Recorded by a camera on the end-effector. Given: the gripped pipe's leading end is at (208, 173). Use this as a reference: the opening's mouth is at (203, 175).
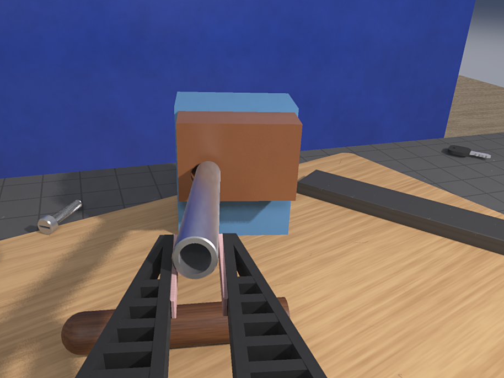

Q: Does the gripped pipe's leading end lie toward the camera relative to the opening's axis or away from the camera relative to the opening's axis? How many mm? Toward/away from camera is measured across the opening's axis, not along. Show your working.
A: Tip at (208, 173), opening at (203, 175)
Gap along the axis ≈ 6.7 mm
Pushed straight in, it lands at (208, 168)
Its miss has a component of 7.5 px toward the camera
Scale that way ≈ 1.68 px/mm
Offset = 7.5 / 1.68 = 4.5 mm
Final answer: 4.5 mm toward
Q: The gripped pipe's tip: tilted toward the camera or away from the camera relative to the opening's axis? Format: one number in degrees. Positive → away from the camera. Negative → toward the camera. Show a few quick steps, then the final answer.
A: Tip at (208, 173)
50 mm back along its center line: (204, 195)
If it were straight, that would be at (209, 217)
The difference has a component of 20.6 px toward the camera
At about 2.05 px/mm, that's 20.6 / 2.05 = 10.0 mm
Its tail end leans asin(10.0 / 50) = 12° that way, so its tip points away from the camera
Final answer: +12
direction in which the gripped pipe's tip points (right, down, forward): [-0.06, -0.25, 0.97]
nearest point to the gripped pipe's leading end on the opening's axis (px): (203, 180)
